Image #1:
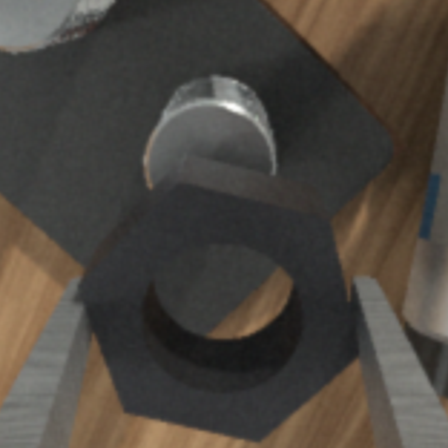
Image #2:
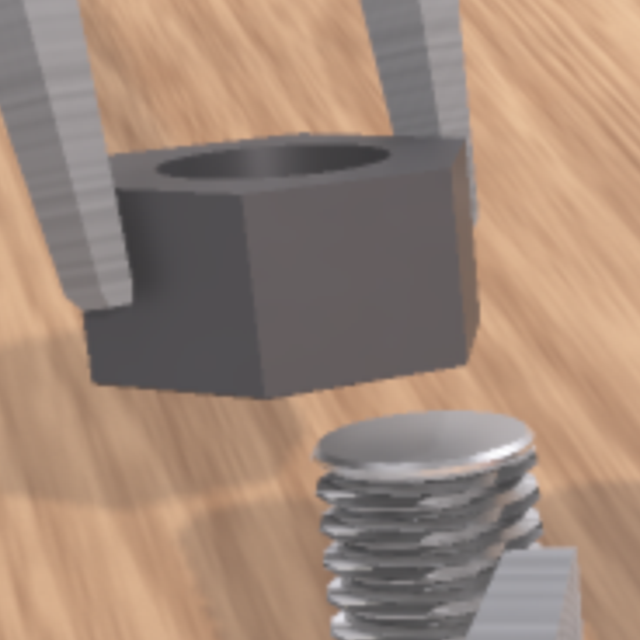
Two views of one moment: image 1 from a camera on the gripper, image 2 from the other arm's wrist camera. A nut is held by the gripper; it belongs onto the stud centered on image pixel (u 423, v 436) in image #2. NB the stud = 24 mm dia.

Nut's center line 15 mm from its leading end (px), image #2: (279, 212)
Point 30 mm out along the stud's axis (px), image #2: (396, 146)

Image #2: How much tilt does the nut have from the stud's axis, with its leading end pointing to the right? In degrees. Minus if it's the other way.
0
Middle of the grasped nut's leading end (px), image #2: (294, 352)
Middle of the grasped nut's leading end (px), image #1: (222, 274)
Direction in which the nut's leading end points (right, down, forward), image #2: [0.04, 0.94, 0.33]
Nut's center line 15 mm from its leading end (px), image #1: (222, 307)
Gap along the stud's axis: 7.2 mm
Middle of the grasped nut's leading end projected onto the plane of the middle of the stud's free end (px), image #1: (223, 261)
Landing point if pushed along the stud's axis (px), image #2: (302, 417)

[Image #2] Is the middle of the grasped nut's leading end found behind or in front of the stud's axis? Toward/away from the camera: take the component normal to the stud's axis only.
Behind

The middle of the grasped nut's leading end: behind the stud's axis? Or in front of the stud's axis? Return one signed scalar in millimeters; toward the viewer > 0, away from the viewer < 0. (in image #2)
-12.7
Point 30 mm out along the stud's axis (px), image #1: (205, 211)
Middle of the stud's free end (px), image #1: (210, 166)
